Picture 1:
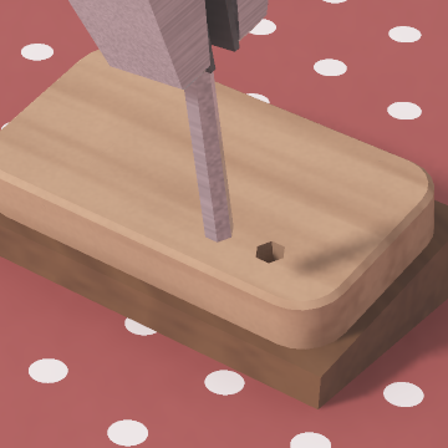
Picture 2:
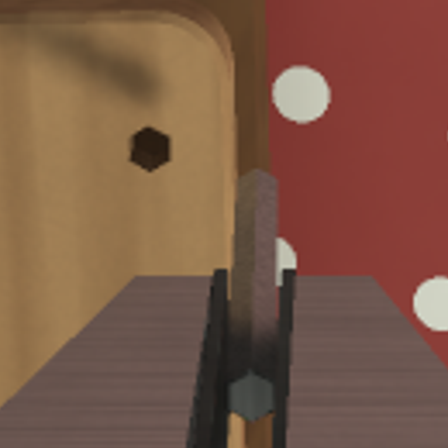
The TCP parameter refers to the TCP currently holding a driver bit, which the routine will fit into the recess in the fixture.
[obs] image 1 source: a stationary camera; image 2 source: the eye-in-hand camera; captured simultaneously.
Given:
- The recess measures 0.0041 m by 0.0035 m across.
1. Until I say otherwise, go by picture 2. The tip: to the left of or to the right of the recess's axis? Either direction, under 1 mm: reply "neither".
Right
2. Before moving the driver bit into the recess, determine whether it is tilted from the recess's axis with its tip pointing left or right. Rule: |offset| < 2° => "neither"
neither
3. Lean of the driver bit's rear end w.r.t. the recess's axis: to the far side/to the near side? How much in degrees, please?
1° to the far side
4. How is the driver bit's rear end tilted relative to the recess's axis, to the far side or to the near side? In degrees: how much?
1° to the far side
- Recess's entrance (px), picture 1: (270, 252)
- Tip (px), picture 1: (219, 233)
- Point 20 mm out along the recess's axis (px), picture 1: (261, 131)
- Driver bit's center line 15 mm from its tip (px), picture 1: (206, 139)
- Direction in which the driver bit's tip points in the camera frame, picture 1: [0.15, 0.65, 0.75]
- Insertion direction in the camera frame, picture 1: [0.12, 0.65, 0.75]
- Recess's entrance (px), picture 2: (149, 148)
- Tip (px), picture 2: (257, 189)
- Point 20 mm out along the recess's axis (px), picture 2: (129, 228)
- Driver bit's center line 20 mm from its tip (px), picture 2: (254, 284)
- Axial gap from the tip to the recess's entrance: 10.6 mm
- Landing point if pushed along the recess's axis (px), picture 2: (260, 149)
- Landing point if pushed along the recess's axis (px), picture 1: (225, 295)
